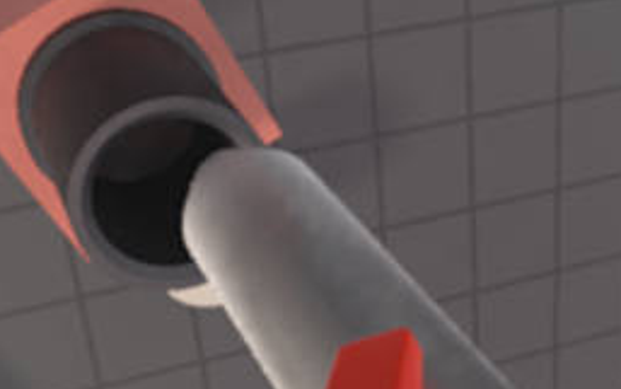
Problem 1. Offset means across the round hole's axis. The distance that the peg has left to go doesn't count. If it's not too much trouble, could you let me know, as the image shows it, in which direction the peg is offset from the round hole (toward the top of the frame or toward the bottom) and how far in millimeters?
Toward the top of the frame, 3.8 mm
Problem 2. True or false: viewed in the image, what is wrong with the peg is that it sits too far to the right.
True
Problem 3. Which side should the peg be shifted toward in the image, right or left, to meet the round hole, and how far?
Left, 6.7 mm
